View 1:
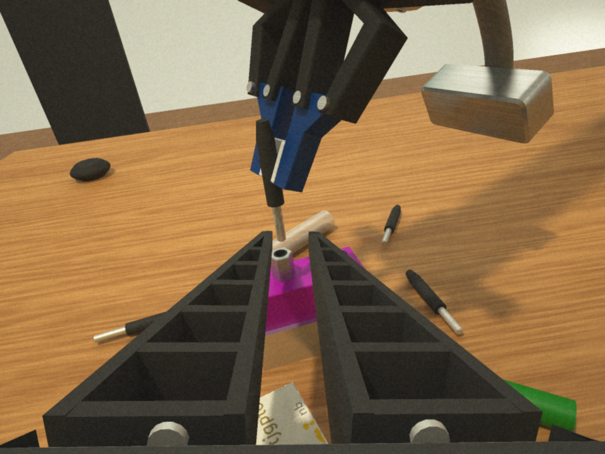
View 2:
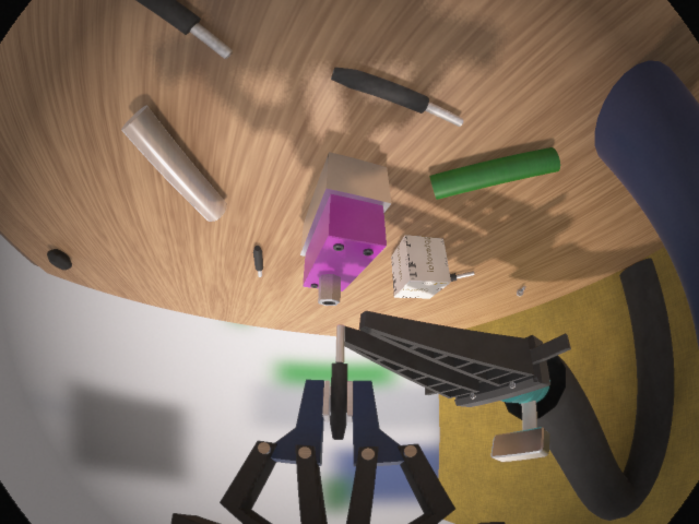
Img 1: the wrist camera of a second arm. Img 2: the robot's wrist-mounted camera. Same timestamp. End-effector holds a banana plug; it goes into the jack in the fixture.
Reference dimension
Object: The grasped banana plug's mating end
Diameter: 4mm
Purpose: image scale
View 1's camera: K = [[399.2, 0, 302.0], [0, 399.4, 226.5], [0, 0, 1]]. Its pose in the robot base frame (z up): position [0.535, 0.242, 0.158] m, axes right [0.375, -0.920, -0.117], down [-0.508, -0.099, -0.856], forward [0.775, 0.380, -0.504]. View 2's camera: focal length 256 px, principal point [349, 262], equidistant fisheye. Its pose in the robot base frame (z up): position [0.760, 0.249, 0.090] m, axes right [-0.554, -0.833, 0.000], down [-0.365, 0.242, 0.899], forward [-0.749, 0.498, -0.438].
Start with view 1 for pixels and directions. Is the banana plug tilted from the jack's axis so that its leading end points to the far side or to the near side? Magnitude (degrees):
Near side, 1 deg
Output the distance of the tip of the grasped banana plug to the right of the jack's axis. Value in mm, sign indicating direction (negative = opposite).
1.6
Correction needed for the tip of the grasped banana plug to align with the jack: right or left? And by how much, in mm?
Left, 1.6 mm
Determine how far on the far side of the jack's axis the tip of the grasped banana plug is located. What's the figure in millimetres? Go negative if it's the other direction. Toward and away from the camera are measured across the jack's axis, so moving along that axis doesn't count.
-5.6
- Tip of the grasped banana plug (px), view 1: [281, 240]
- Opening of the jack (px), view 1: [280, 253]
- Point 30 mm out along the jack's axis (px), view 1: [270, 195]
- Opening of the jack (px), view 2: [329, 303]
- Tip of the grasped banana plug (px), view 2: [340, 325]
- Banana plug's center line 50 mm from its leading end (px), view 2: [338, 433]
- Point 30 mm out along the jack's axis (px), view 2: [327, 366]
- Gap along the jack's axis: 10.4 mm
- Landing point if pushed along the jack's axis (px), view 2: [341, 303]
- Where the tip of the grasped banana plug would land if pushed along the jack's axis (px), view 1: [285, 259]
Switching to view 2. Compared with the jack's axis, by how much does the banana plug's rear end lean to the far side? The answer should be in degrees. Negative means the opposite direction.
-1
